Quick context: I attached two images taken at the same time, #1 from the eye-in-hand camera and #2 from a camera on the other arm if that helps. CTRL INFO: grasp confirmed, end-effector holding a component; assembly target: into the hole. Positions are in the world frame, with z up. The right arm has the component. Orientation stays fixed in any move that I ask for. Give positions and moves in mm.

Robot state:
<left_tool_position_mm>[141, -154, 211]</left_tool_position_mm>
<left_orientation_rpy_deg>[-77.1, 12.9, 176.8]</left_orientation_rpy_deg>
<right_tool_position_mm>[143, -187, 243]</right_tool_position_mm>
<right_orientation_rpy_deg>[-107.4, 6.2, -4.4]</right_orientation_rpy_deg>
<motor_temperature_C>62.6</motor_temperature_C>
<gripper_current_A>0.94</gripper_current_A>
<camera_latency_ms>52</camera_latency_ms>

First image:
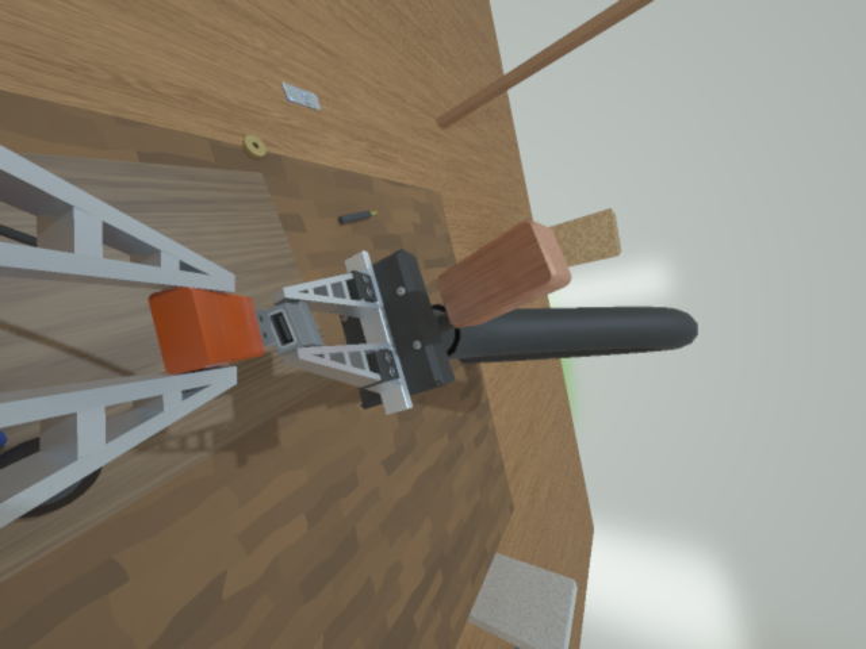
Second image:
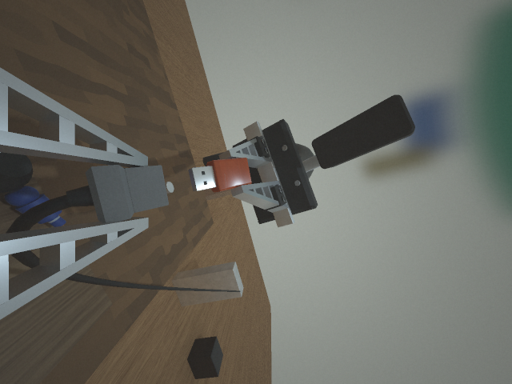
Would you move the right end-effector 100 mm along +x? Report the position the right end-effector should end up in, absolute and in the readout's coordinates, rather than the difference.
[243, -187, 243]
